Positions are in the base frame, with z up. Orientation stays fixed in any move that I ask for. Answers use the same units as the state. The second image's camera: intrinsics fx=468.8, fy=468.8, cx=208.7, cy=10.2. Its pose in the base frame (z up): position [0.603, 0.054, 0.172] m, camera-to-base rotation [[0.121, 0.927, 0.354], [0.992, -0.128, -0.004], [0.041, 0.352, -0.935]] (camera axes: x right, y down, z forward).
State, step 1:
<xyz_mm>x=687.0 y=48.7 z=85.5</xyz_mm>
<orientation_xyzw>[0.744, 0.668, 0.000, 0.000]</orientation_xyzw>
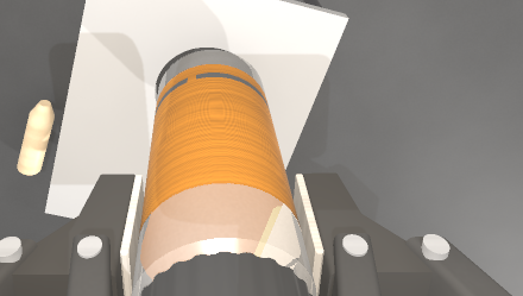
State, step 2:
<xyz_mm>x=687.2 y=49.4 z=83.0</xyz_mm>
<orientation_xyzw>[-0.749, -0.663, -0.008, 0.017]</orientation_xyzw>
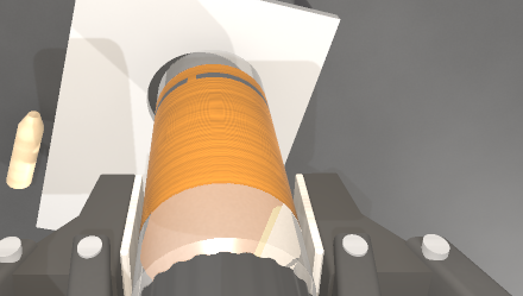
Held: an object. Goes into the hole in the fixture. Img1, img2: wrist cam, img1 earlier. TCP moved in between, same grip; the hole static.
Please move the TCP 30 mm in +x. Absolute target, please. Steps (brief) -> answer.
Now at x=687.2 y=49.4 z=83.0
Move by x=30.0 y=0.0 z=0.0
x: 687.2 + 30.0 = 717.2
y: 49.4 + 0.0 = 49.4
z: 83.0 + 0.0 = 83.0
Answer: x=717.2 y=49.4 z=83.0
